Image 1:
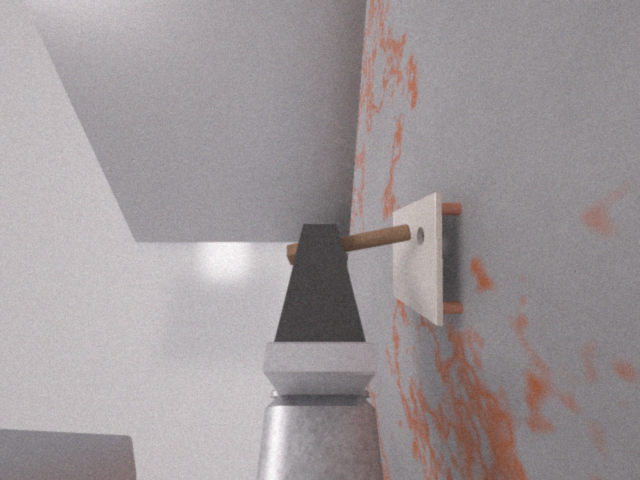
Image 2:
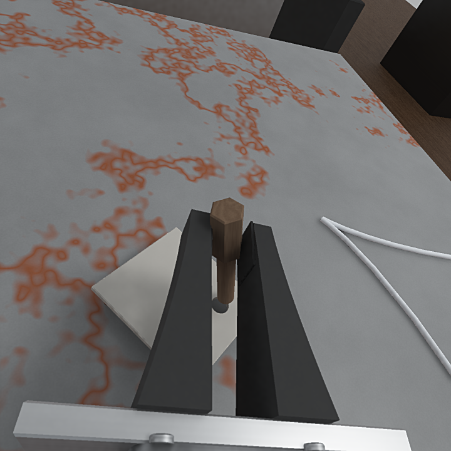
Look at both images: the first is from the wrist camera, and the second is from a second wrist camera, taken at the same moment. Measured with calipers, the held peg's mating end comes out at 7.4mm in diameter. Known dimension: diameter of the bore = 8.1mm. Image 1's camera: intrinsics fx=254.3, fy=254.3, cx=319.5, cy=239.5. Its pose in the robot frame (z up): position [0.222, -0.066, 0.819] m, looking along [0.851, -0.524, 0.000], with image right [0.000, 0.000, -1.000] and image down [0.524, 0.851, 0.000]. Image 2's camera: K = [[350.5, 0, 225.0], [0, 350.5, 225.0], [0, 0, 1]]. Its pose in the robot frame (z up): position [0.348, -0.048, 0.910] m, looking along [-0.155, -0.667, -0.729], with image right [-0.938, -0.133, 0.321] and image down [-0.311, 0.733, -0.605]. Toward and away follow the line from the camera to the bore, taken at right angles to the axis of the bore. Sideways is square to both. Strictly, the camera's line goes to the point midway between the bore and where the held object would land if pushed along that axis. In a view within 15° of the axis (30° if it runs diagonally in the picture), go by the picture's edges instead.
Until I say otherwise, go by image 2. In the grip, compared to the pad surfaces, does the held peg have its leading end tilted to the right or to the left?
Right
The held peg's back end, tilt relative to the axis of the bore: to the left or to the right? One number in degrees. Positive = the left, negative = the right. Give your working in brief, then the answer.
Leading end at (225, 297)
50 mm back along its center line: (227, 222)
If it were straight, that would be at (274, 228)
The difference has a component of 41.4 px to the left
At about 3.04 px/mm, that's 41.4 / 3.04 = 13.6 mm
Its back end leans asin(13.6 / 50) = 16° that way, so its leading end points to the right
Answer: 16
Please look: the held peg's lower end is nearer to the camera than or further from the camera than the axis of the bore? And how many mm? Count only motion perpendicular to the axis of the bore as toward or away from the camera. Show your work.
Image 2: leading end at (225, 297), bore at (220, 304)
Image 1: leading end at (409, 231), bore at (420, 236)
Let g be the gap along the axis, d the offset away from image 2's camera, and s the offset to the right in image 2
s ≈ 0.1 mm
In image 2 it looks 4.0 mm out along the axis: 0.53 g + 0.85 d = 4.0
In image 1 it looks 4.3 mm out along the axis: 0.93 g + 0.06 d - 0.36 s = 4.3
Solving: g = 4.5 mm, d = 1.9 mm
Answer: Further, 1.9 mm
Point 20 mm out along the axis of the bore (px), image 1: (374, 236)
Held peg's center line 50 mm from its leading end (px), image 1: (302, 252)
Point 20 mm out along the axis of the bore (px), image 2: (235, 282)
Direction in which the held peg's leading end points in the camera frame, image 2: [-0.01, 0.64, 0.76]
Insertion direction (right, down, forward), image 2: [-0.32, 0.60, 0.73]
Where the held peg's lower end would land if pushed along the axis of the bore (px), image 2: (222, 302)
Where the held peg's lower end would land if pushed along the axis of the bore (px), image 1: (420, 231)
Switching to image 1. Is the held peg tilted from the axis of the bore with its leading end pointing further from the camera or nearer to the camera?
Nearer
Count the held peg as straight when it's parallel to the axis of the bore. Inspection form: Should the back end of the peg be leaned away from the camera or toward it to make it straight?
The back end should be leaned 14° toward the camera.
